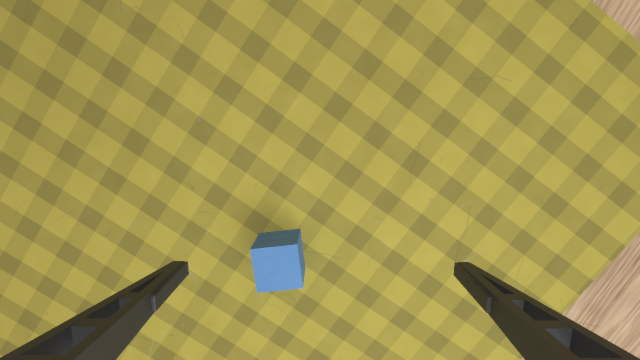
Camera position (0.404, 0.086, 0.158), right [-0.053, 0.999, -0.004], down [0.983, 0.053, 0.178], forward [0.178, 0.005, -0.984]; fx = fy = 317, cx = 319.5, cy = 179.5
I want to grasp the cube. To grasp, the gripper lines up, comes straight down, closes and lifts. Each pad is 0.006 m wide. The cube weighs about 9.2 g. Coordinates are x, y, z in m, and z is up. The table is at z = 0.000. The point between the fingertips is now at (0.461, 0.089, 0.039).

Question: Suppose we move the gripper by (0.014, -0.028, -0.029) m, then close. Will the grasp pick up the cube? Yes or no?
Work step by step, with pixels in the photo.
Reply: Open fingertips: (157, 264) and (370, 264)
Their height above the table: 0.010 m
Way in: clear.
The fingers overlap it by 0.011 m from their tips.
Width at the pads: 0.021 m
Once gripped, the pads press on it head-on.
Weight: about 9.2 g
Center of mass: (279, 259), 0.003 m horizontally from the middle of where it's gripped
The pads can hold that.
Answer: Yes
